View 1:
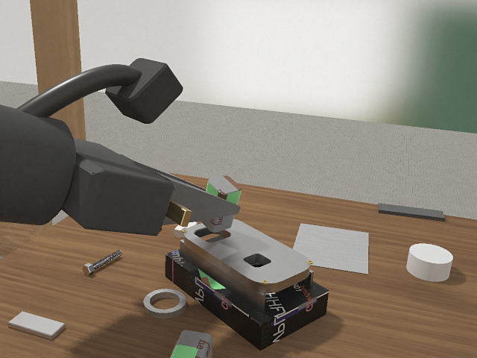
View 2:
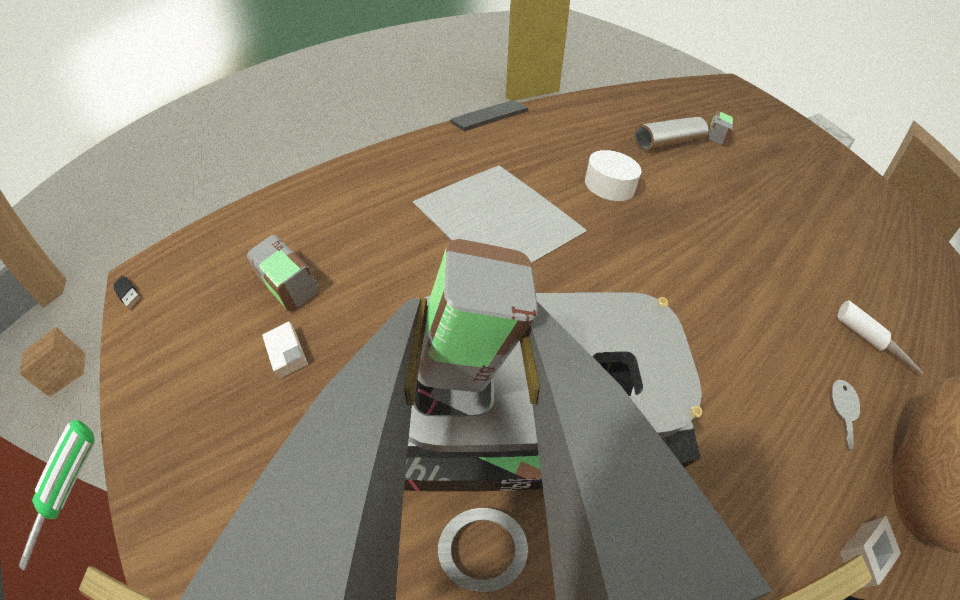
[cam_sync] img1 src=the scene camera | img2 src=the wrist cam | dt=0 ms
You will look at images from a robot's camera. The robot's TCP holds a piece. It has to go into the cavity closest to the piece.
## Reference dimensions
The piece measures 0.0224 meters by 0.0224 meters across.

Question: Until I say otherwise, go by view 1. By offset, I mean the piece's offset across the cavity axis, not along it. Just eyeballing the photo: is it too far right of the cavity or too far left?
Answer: It's too far right.

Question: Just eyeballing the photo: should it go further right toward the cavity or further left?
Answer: It should go further left.
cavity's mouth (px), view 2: (453, 378)
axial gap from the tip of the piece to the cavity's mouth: 9 mm
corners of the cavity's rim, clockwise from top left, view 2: (417, 346), (489, 345), (492, 413), (413, 413)
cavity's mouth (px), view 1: (212, 233)
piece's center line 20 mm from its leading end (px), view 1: (220, 204)
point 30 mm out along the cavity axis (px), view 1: (213, 201)
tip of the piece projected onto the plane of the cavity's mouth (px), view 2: (453, 371)
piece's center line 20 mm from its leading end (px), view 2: (469, 323)
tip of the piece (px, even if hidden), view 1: (215, 222)
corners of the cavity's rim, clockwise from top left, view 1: (191, 231), (214, 224), (233, 235), (209, 243)
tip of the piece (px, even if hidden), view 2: (452, 358)
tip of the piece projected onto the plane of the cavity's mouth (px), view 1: (214, 232)

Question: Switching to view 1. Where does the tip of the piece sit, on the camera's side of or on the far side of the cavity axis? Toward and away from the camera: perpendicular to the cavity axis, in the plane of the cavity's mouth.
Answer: far side

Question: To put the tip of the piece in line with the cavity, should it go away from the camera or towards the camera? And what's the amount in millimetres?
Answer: 2 mm towards
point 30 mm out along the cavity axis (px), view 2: (448, 329)

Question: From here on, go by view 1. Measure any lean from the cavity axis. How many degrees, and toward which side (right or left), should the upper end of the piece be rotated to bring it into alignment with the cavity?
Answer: 10° to the left

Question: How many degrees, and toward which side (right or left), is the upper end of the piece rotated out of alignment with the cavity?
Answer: 10° to the right
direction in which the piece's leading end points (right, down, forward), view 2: [-0.29, 0.59, 0.75]

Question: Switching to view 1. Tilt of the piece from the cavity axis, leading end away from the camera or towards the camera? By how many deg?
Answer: 12° away

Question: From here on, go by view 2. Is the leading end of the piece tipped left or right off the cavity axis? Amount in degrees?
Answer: 16° left
